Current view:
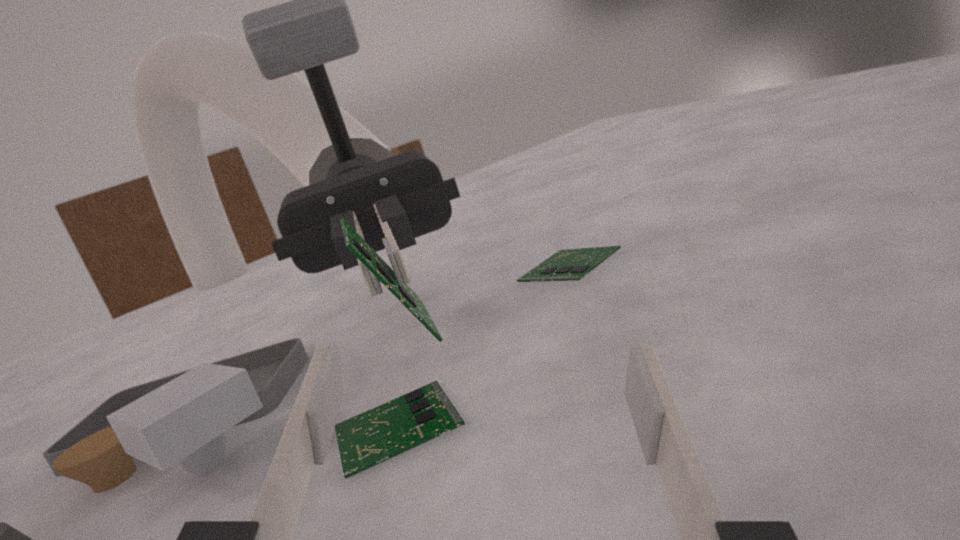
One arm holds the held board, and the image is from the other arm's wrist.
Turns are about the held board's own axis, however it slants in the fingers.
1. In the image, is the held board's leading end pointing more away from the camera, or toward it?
toward
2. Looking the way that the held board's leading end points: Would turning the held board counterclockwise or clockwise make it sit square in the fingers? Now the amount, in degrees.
22° counterclockwise
